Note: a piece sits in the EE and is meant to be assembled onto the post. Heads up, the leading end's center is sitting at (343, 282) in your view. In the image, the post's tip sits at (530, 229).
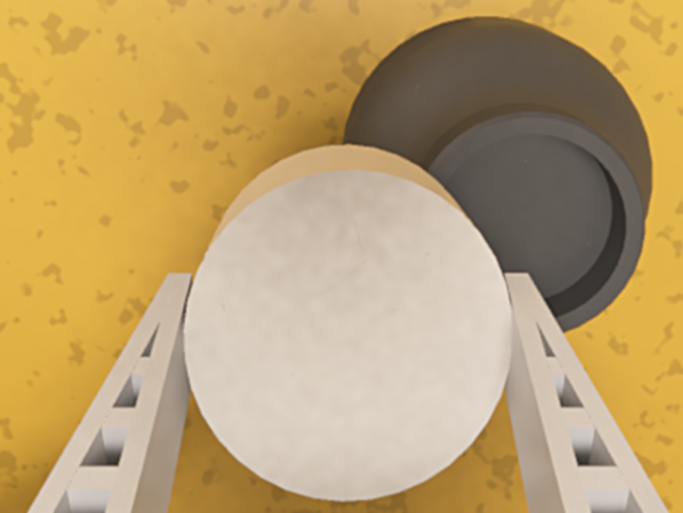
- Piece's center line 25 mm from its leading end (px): (349, 328)
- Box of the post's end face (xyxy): [416, 117, 642, 337]
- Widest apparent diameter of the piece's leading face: 277 px
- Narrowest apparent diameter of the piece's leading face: 271 px
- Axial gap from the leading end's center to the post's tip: 8.6 mm
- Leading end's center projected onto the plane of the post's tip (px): (343, 264)
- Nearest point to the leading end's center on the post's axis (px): (540, 244)
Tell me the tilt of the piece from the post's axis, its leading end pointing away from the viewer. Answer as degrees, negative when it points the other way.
6
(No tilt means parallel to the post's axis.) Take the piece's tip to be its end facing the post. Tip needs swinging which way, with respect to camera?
Toward the camera.
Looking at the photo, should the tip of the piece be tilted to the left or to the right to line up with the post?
To the right.
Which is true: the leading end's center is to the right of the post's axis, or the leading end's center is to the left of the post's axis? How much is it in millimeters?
Left, 40.1 mm
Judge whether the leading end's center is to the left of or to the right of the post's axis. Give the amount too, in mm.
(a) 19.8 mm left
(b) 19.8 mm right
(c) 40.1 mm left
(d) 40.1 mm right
c
